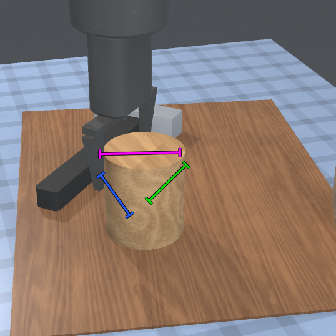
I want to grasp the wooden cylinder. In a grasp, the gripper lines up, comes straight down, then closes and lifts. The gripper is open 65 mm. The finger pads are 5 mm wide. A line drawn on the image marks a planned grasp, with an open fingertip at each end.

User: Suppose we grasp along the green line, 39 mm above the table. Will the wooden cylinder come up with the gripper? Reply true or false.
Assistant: false
